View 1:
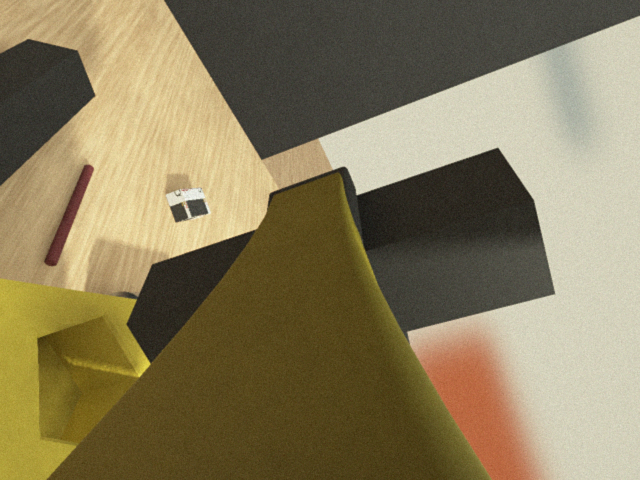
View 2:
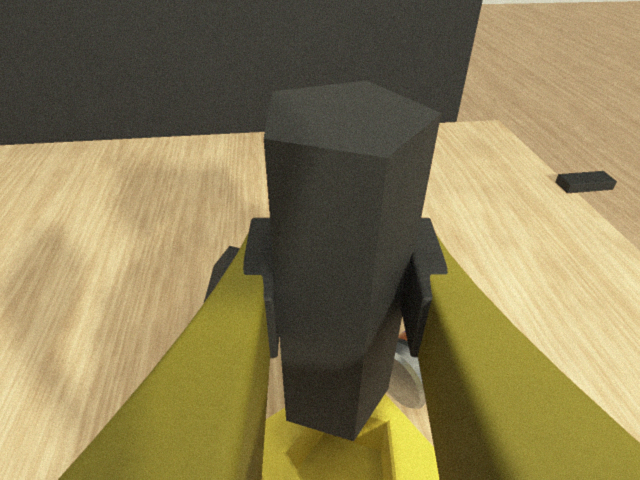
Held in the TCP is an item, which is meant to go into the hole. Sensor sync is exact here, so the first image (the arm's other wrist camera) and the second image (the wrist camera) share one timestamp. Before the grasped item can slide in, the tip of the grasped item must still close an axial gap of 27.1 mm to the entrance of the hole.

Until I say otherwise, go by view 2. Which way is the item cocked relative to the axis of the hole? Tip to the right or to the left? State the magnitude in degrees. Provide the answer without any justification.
0°
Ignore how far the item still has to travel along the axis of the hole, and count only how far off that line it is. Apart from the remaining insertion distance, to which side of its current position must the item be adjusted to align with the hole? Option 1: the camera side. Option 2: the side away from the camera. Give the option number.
1
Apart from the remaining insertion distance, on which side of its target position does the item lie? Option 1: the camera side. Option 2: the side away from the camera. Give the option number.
2
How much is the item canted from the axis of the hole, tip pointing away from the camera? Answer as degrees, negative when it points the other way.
0
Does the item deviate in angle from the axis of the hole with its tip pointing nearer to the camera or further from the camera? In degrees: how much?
0°
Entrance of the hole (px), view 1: (93, 380)
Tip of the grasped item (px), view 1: (172, 326)
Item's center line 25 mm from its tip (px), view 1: (252, 302)
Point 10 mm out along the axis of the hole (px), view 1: (122, 372)
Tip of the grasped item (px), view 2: (332, 389)
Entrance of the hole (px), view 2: (343, 452)
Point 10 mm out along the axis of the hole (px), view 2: (344, 437)
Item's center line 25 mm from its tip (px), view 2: (335, 340)
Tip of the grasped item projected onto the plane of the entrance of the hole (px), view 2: (330, 431)
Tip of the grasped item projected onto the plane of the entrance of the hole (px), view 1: (93, 350)
